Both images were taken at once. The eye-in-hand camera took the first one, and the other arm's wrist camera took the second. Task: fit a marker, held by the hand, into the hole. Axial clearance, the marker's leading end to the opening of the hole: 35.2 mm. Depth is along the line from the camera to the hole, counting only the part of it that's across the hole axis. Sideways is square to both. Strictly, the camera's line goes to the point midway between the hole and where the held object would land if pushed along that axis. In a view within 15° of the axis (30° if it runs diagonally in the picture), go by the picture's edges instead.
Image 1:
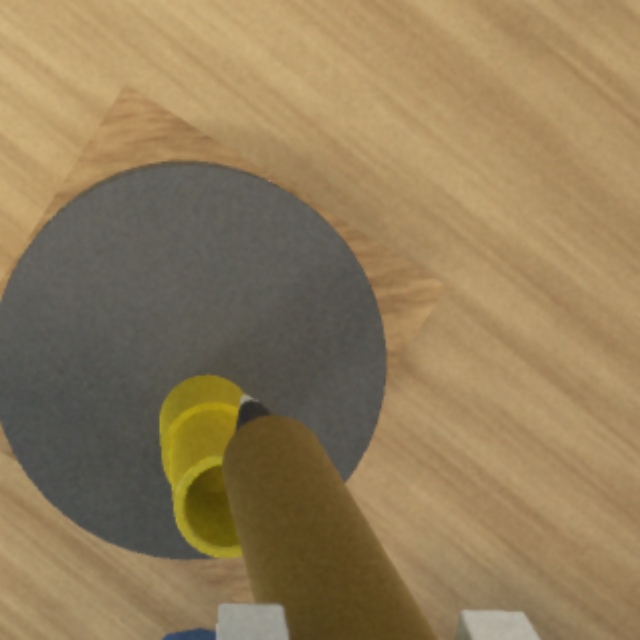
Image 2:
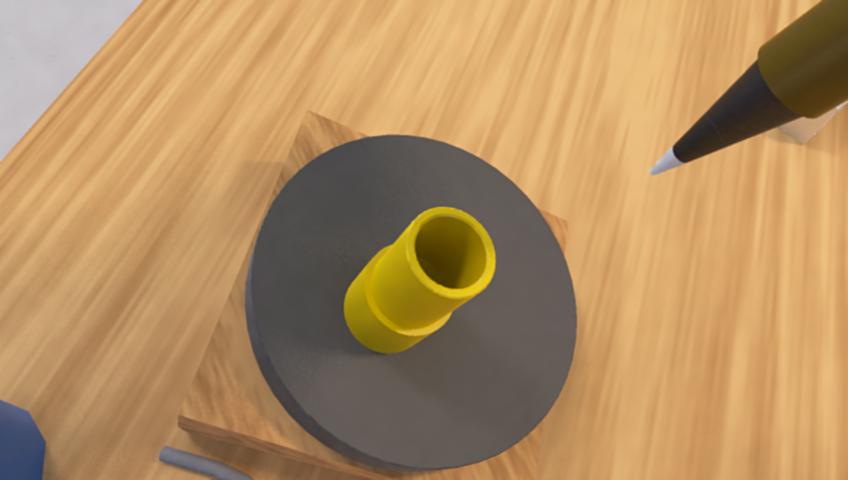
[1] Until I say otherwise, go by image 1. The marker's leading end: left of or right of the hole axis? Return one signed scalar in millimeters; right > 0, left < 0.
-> 10.7

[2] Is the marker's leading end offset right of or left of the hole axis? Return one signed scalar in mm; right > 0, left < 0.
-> 10.7

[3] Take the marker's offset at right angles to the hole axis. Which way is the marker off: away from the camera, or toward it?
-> toward

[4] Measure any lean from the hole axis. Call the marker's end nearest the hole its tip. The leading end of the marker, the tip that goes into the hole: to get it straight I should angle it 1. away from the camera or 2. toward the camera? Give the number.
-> 2

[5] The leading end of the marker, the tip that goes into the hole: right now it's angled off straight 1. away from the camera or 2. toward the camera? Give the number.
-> 1

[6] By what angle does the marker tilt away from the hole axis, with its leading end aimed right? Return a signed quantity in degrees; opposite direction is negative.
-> -1

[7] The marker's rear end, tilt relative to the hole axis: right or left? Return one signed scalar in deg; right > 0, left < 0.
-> 1
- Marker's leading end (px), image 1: [245, 398]
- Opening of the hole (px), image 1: [226, 507]
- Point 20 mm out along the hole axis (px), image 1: [235, 549]
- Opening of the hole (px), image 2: [452, 251]
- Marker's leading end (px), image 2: [652, 172]
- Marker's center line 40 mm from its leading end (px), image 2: [808, 68]
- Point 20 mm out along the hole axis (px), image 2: [487, 220]
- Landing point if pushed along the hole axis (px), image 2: [568, 229]
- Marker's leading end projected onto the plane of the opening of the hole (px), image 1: [226, 349]
